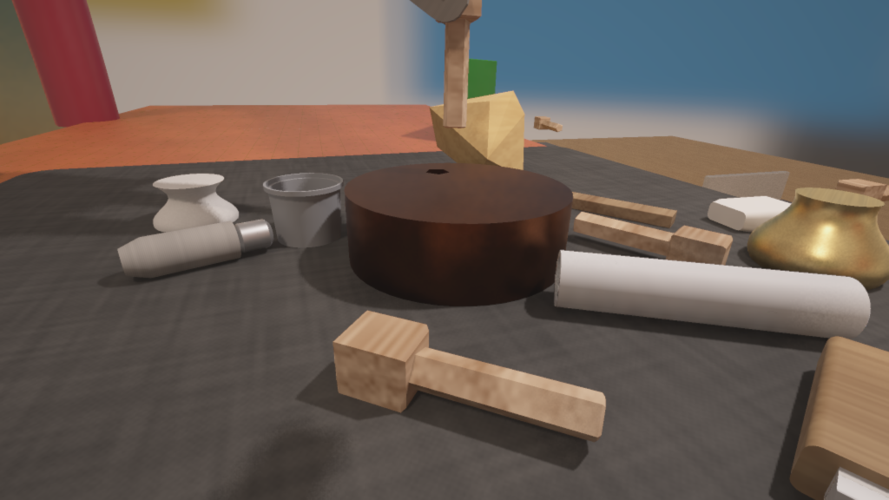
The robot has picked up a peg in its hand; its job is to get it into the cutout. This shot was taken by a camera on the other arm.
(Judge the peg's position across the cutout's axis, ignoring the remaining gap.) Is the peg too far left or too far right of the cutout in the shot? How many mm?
Right, 7.3 mm
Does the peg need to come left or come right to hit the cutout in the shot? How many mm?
Left, 7.3 mm
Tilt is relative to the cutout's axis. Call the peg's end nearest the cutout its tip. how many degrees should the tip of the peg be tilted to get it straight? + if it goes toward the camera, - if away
-5.3°
